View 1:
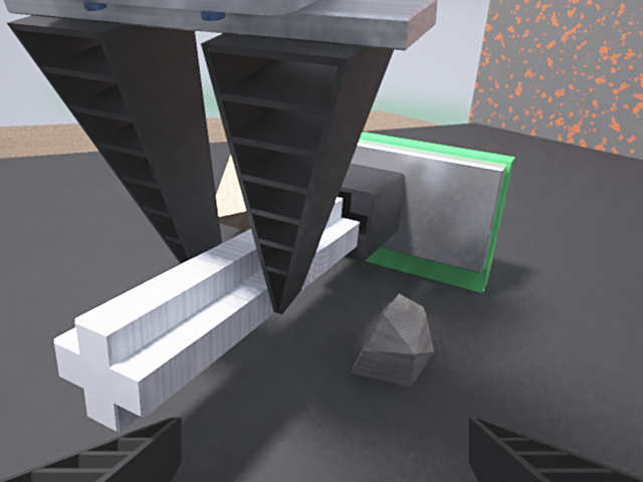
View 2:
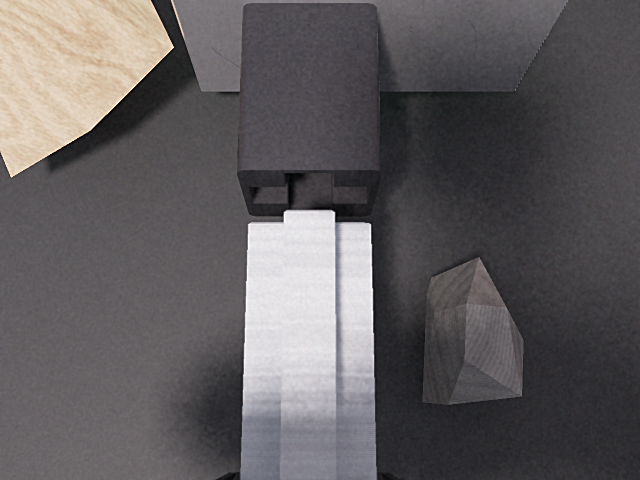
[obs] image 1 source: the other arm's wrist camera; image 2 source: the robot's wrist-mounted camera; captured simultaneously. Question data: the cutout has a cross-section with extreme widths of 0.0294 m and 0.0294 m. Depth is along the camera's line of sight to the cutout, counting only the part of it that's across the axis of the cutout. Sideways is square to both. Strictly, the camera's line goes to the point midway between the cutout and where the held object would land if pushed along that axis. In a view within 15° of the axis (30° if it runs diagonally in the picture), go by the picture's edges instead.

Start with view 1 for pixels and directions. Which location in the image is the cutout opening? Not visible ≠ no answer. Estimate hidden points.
(337,220)

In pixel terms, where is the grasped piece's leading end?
(329,226)

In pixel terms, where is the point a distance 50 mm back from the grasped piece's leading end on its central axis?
(268,266)

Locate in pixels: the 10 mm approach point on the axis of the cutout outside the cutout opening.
(327,227)

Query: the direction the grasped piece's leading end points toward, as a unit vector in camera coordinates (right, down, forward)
[0.45, -0.31, 0.84]

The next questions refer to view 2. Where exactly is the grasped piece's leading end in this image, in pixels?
(309,228)

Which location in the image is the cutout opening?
(309,195)

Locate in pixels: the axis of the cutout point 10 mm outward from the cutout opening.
(309,233)

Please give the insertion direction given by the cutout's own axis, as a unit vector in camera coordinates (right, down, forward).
[0.00, -0.96, 0.28]

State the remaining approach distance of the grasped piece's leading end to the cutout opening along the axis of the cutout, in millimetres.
8.7 mm

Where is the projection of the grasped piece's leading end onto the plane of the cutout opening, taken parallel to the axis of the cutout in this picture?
(309,195)

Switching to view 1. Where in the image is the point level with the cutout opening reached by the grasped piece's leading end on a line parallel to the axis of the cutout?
(337,220)

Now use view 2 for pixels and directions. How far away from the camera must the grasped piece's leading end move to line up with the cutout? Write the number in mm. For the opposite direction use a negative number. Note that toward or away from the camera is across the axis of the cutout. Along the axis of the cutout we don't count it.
0.0
